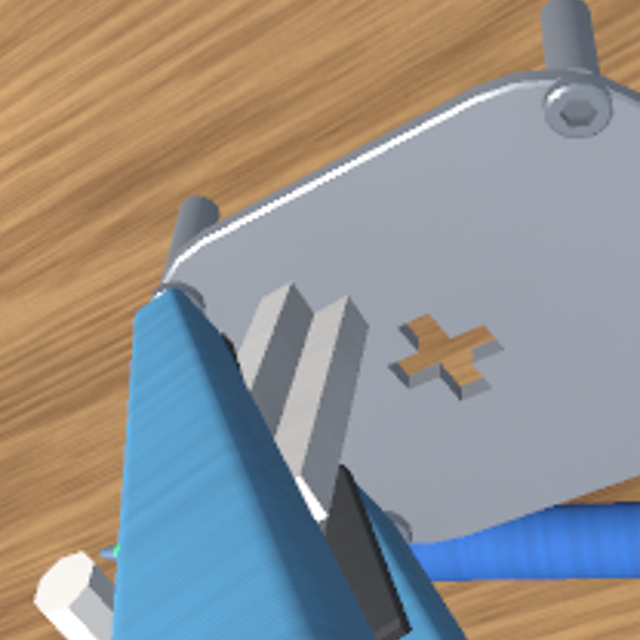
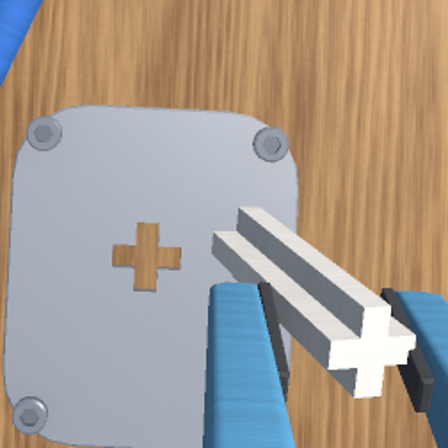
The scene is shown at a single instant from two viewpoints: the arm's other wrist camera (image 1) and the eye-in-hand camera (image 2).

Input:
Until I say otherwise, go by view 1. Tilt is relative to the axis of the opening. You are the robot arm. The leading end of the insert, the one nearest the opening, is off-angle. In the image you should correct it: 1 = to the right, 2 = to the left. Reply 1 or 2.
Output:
2
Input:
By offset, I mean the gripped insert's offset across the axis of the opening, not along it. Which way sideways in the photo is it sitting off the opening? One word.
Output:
left
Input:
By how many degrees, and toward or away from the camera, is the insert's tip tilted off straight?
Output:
19 degrees, away from the camera.
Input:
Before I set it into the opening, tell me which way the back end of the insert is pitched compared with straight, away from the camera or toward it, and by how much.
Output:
Toward the camera by 19°
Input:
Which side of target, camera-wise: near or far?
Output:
Near.
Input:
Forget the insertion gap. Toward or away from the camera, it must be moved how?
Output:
Away from the camera
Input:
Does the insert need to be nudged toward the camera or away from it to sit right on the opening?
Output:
Away from it
